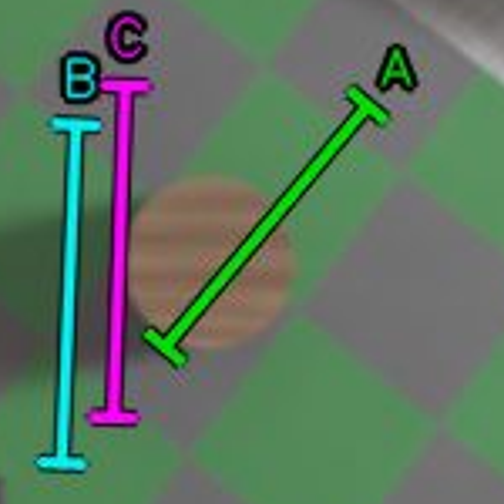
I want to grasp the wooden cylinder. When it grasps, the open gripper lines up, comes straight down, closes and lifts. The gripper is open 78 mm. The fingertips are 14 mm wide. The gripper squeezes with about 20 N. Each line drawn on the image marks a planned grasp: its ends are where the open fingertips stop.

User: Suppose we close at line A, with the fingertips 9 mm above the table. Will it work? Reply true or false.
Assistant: true
